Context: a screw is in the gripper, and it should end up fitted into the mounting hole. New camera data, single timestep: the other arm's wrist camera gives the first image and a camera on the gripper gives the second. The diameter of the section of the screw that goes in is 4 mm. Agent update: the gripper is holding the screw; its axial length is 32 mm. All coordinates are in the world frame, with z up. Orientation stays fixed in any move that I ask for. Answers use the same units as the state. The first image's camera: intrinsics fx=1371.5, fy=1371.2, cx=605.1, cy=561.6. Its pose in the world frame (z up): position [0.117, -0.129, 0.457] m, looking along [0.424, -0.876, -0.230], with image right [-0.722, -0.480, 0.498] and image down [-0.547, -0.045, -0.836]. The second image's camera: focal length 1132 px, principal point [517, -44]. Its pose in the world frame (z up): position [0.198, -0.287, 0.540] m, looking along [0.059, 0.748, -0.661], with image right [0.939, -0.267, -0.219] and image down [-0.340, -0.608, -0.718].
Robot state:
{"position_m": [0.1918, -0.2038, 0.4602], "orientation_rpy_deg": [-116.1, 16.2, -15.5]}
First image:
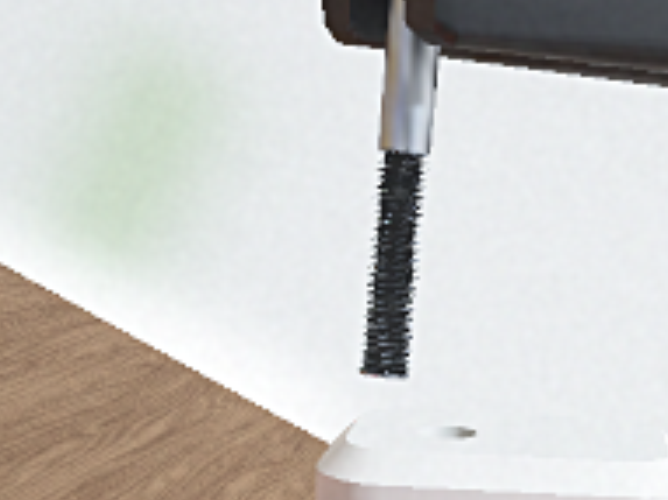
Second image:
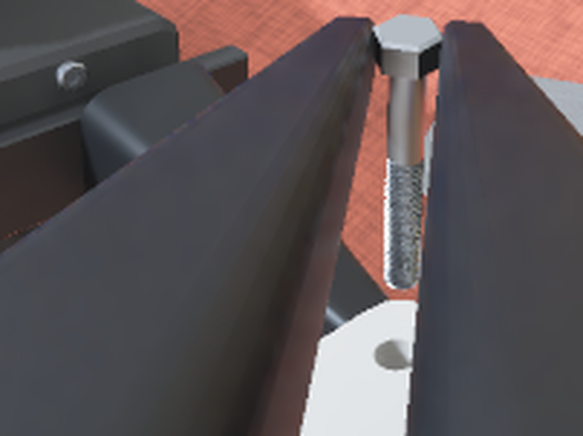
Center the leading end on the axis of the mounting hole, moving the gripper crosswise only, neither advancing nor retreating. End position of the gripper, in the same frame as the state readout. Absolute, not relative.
[0.1908, -0.2095, 0.4624]
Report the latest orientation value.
[-116.1, 16.2, -15.5]
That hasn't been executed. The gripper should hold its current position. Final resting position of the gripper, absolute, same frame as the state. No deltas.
[0.1918, -0.2038, 0.4602]
